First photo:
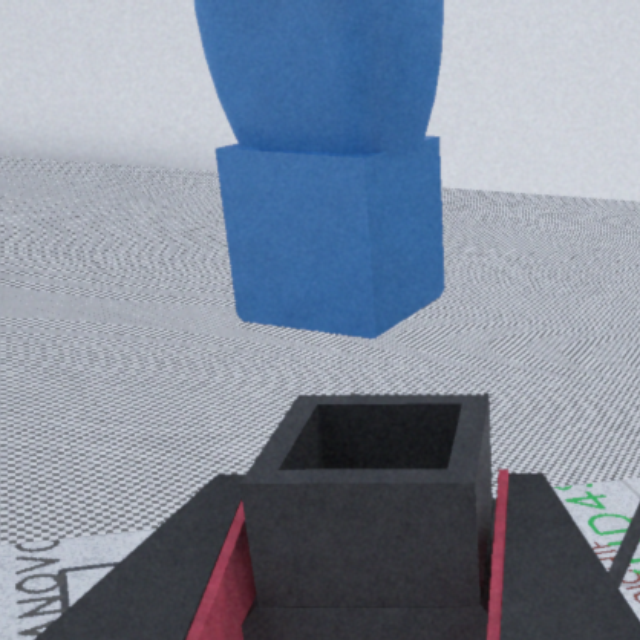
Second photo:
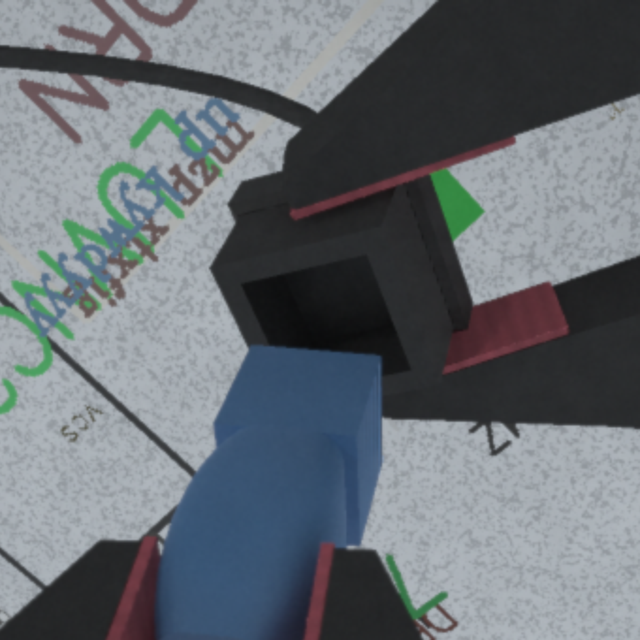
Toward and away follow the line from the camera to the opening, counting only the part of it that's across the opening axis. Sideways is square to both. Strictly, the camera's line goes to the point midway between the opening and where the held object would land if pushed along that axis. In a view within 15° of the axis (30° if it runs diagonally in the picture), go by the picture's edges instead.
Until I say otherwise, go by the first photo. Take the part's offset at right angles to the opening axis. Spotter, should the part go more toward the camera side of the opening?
No
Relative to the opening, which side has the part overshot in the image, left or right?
Left
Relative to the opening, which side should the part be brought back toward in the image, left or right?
Right
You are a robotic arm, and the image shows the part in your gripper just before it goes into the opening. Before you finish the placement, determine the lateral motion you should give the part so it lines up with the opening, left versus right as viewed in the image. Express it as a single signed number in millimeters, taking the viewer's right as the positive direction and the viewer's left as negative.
+2.0 mm
